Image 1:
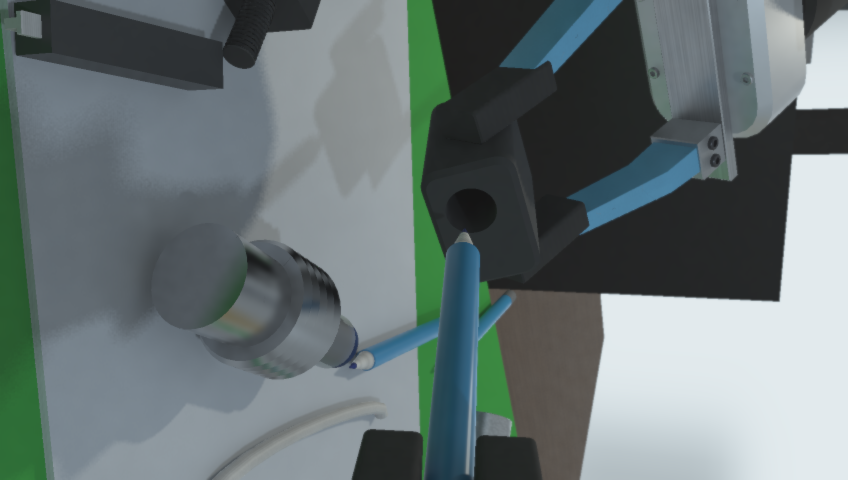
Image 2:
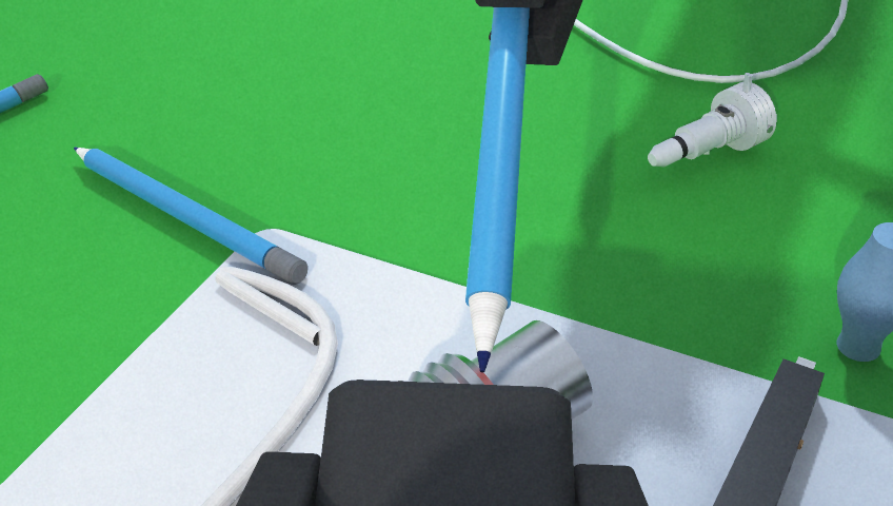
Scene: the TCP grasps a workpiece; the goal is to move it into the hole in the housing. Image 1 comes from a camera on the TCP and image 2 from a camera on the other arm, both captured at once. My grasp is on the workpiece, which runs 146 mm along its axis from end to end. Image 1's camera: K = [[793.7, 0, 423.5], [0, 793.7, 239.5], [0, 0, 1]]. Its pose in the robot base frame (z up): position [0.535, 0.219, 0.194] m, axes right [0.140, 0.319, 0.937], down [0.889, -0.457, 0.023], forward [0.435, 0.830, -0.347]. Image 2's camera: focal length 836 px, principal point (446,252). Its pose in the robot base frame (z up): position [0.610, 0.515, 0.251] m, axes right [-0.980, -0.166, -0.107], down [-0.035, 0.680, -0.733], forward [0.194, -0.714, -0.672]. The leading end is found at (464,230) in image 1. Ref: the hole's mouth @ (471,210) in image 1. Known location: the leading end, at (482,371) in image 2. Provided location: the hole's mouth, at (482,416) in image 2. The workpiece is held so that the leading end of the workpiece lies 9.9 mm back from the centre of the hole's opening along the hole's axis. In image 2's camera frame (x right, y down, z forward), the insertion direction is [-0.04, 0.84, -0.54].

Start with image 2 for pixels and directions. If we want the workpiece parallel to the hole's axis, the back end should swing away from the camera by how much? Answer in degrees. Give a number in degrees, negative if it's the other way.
0.4
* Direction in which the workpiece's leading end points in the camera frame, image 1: [0.07, -0.48, 0.87]
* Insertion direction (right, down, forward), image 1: [0.07, -0.53, 0.84]
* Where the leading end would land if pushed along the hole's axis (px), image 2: (481,420)
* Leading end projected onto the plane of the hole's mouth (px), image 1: (465,212)
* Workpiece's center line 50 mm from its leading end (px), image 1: (458,331)
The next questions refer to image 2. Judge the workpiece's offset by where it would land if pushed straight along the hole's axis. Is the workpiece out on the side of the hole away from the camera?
Yes
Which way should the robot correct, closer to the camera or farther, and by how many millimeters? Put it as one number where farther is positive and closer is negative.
-1.8 mm
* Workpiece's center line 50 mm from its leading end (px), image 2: (498,167)
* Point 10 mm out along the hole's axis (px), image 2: (483,367)
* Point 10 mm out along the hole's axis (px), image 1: (470,228)
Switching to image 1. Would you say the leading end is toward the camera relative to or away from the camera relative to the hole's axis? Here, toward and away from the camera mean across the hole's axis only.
Away
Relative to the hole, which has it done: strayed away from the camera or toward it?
away
